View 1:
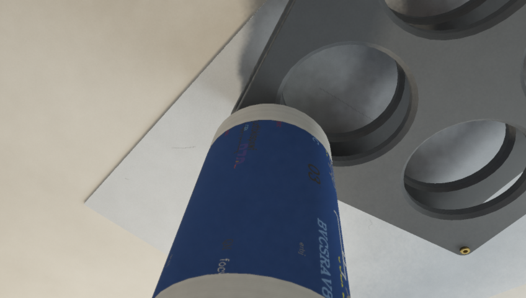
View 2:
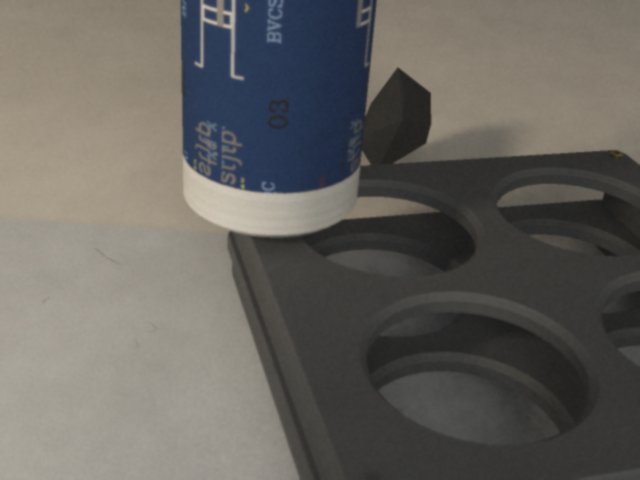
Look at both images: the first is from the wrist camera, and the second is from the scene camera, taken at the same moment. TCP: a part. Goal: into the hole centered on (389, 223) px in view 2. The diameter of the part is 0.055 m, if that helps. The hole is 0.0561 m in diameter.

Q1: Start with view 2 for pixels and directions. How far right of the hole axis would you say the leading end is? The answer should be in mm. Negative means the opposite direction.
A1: -38.2
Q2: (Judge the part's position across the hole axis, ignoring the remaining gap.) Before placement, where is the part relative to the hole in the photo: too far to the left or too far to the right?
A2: It's too far to the left.
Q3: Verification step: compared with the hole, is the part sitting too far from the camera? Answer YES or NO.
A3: YES
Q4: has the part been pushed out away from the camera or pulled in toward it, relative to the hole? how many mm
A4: pushed out away from the camera, 6.2 mm
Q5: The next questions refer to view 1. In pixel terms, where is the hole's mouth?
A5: (344, 111)
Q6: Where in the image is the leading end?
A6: (270, 154)
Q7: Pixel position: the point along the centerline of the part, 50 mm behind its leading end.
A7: (260, 238)
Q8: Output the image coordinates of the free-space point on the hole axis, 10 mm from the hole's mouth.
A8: (347, 122)
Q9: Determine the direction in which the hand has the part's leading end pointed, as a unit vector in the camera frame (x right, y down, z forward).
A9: [0.09, -0.56, 0.82]
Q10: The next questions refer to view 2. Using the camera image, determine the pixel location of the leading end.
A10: (270, 195)
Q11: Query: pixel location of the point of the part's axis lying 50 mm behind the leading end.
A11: (277, 44)
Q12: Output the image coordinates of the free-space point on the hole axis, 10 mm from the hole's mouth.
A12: (392, 195)
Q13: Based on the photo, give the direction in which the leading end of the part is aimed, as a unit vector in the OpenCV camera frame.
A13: [-0.07, 0.85, 0.52]
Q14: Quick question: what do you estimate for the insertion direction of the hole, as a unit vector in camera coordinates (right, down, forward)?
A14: [-0.07, 0.85, 0.52]
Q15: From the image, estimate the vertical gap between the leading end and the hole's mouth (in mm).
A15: 3.0 mm
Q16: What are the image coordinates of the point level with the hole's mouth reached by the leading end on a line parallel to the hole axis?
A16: (270, 204)
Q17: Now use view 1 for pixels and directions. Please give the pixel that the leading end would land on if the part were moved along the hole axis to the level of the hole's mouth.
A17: (271, 151)
